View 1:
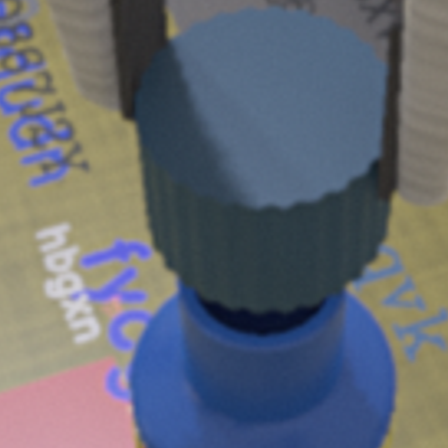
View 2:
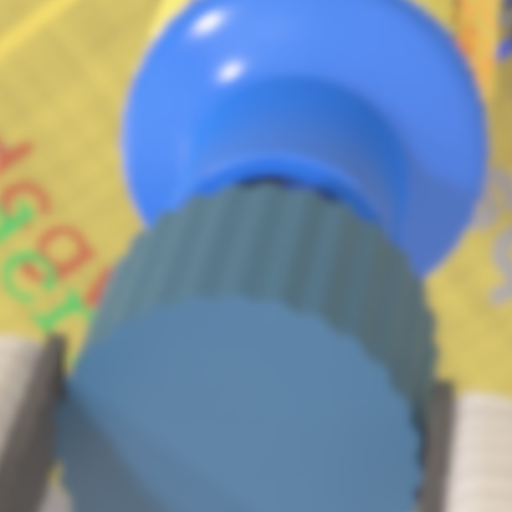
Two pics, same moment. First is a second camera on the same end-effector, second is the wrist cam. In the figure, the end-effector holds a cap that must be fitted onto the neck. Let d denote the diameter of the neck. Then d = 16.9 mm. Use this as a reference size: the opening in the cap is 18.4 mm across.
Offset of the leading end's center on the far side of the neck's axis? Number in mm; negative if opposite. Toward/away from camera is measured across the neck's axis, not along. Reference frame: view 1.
-0.1
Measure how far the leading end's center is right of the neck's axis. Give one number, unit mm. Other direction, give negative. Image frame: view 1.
0.6
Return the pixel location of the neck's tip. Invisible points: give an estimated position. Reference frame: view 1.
(262, 276)
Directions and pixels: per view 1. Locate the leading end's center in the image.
(268, 210)
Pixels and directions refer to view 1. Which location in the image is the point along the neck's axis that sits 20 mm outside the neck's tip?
(262, 152)
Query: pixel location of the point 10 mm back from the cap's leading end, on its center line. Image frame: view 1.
(266, 143)
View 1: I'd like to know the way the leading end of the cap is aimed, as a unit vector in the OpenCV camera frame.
[0.02, 0.64, 0.77]
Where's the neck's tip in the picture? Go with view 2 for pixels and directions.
(277, 264)
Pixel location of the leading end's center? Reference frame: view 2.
(268, 340)
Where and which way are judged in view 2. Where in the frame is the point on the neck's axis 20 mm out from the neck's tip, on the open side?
(245, 404)
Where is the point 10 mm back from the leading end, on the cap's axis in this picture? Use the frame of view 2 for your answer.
(248, 414)
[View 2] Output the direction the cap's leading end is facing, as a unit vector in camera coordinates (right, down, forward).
[0.13, -0.51, 0.85]
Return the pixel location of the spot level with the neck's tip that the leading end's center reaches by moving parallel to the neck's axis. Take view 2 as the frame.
(285, 264)
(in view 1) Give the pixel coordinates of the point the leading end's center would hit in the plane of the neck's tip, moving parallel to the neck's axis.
(268, 277)
